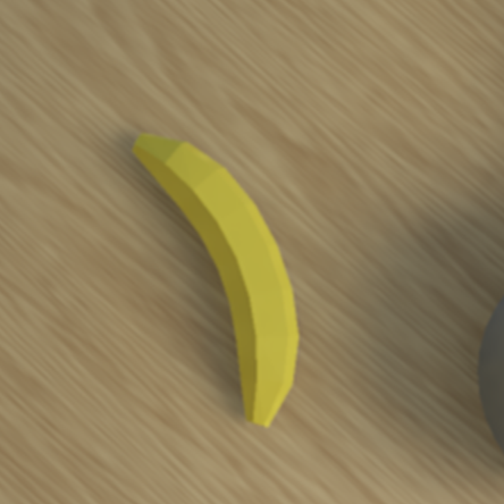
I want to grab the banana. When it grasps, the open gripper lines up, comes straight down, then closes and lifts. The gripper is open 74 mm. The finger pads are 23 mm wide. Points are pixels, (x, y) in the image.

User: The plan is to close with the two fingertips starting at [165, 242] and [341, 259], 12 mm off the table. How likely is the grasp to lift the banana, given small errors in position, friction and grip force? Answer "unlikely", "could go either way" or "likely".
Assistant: could go either way
